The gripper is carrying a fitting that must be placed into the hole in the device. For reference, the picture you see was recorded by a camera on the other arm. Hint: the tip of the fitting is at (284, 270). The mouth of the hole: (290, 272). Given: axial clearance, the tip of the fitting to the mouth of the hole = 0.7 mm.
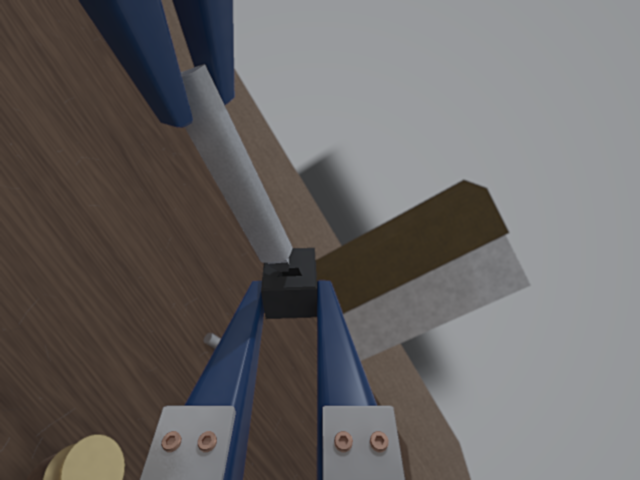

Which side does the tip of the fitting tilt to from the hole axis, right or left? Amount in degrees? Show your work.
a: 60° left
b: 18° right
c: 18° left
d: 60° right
Tip at (284, 270)
50 mm back along its center line: (211, 129)
If it were straight, that would be at (271, 125)
The difference has a component of 62.8 px left
At about 4.14 px/mm, that's 62.8 / 4.14 = 15.2 mm
Its rear end leans asin(15.2 / 50) = 18° that way, so its tip points right
So: b
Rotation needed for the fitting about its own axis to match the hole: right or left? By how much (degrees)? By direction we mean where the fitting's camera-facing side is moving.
right, 15°
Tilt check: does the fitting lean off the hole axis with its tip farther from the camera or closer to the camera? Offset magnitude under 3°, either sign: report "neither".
closer
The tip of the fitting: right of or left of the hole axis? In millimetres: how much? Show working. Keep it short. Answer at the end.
Tip at (284, 270), hole at (290, 272)
Gap along the axis ≈ 0.7 mm
Pushed straight in, it lands at (284, 271)
Its miss has a component of 5.1 px left
Scale that way ≈ 2.99 px/mm
Offset = 5.1 / 2.99 = 1.7 mm
So: left, 1.7 mm
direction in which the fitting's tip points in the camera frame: [0.31, 0.74, 0.60]
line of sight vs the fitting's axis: 53°
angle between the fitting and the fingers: 15°
